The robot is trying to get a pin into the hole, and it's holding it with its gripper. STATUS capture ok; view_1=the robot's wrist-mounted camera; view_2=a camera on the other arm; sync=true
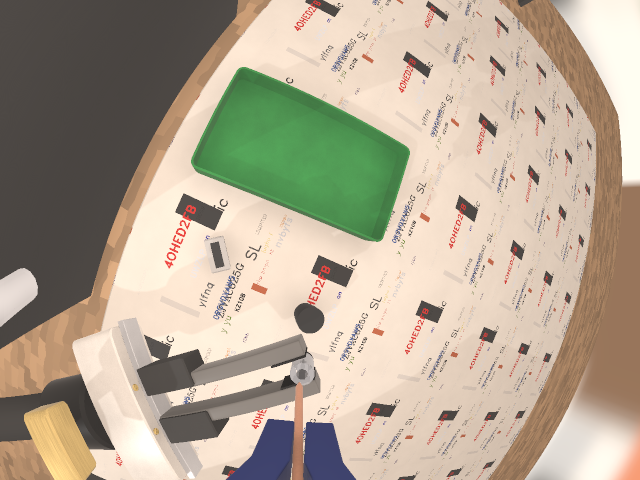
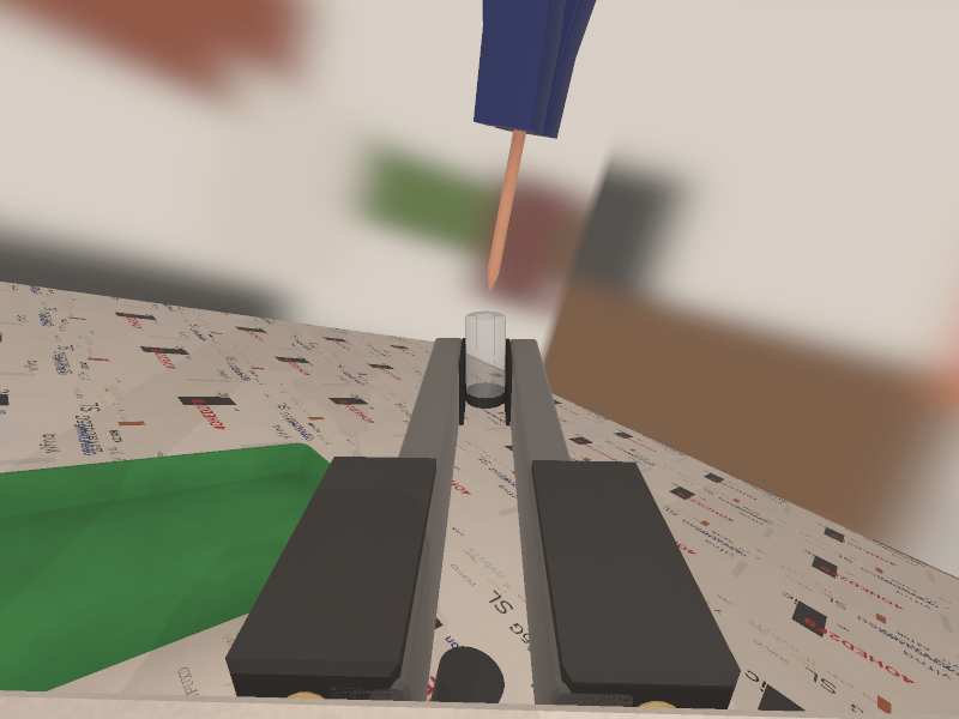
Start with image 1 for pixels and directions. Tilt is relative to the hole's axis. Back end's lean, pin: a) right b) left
a
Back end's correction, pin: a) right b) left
b
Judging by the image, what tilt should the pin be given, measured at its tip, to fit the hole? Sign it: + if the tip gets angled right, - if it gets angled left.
2°
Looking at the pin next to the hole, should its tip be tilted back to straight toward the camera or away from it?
Its tip should be tilted back away from the camera.
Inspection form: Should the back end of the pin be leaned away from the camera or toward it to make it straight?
The back end should be leaned 11° toward the camera.
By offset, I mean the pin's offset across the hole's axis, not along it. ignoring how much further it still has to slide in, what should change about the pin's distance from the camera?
make it closer
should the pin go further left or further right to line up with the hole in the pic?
further right
